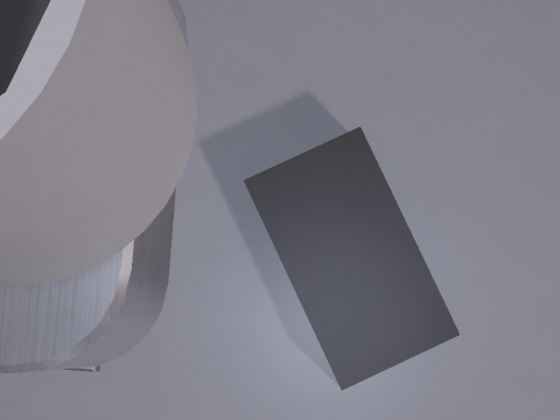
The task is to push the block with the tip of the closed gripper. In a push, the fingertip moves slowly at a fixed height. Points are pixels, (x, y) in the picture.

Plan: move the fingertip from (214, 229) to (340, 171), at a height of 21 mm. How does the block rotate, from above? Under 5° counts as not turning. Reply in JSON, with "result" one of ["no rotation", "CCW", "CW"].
{"result": "CW"}

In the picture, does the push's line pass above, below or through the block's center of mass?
Above it

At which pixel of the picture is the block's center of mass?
(350, 260)
